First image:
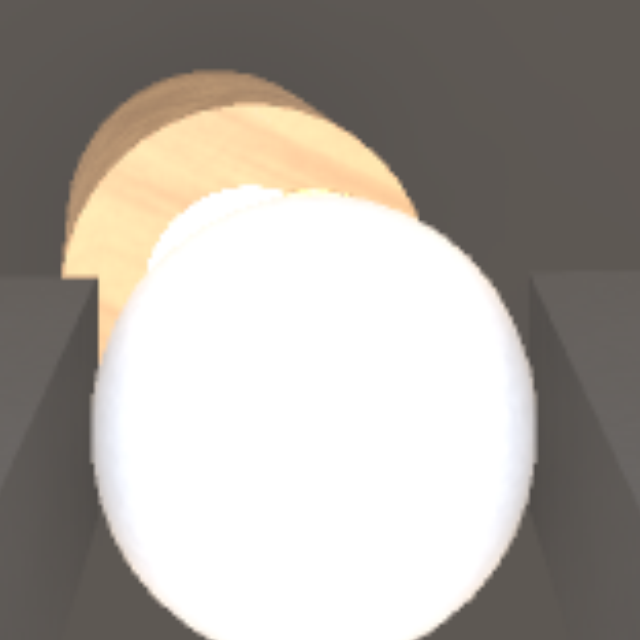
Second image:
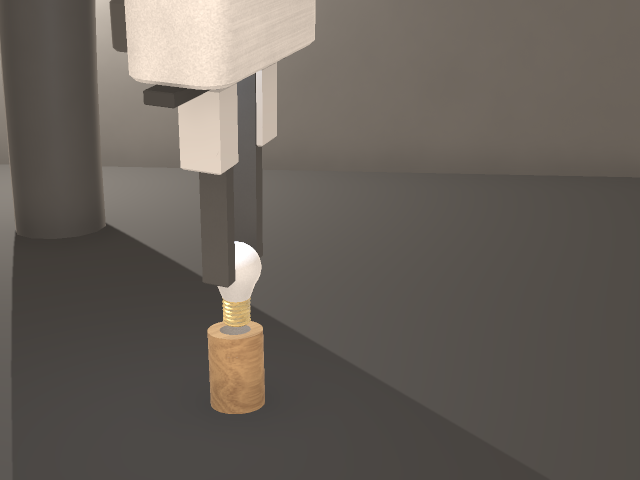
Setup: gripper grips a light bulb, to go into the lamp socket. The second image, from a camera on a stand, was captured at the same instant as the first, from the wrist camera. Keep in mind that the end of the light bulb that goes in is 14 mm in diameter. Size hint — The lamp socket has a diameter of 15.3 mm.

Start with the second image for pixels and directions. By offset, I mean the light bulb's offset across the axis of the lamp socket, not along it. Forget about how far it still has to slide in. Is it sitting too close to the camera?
No
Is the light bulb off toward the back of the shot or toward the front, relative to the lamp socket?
Toward the back
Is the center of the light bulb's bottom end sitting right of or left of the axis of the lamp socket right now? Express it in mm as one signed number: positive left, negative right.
-0.9
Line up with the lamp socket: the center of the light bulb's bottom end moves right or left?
Left
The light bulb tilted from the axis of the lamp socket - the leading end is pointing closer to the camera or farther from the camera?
Farther
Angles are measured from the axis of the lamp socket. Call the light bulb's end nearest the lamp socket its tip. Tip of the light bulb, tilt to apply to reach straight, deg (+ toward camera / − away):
8°
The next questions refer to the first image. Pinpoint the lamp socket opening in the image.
(248, 293)
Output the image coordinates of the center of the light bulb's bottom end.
(313, 280)
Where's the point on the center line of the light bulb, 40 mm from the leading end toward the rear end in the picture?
(314, 492)
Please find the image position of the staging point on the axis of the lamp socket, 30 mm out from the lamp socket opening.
(295, 392)
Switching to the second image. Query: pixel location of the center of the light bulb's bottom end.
(236, 321)
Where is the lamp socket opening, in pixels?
(235, 329)
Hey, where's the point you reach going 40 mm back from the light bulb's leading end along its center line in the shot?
(235, 247)
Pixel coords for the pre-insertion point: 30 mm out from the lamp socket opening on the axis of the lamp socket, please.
(233, 271)
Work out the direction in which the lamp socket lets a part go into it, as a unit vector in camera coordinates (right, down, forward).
[0.01, 0.96, 0.26]
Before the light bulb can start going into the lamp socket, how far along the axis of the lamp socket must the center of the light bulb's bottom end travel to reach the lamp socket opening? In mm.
2.7 mm
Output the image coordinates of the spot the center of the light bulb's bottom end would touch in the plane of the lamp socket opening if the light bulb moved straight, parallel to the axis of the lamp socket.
(236, 326)
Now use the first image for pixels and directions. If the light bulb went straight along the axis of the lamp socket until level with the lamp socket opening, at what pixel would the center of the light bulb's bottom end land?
(308, 273)
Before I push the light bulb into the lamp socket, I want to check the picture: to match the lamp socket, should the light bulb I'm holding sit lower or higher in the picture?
lower
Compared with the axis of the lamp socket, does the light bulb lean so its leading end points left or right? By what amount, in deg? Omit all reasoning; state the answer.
Right, 7 deg
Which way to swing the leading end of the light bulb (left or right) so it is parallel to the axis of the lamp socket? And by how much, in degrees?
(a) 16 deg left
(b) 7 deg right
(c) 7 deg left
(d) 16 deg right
c
